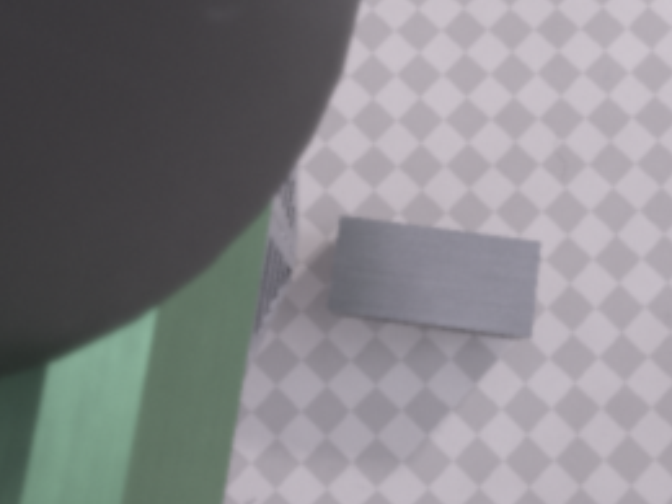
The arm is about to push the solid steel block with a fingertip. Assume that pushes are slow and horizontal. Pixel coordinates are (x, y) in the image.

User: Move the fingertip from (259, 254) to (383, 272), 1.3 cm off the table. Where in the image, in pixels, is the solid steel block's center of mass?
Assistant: (431, 280)

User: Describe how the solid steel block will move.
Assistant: It slides along with almost no turn.
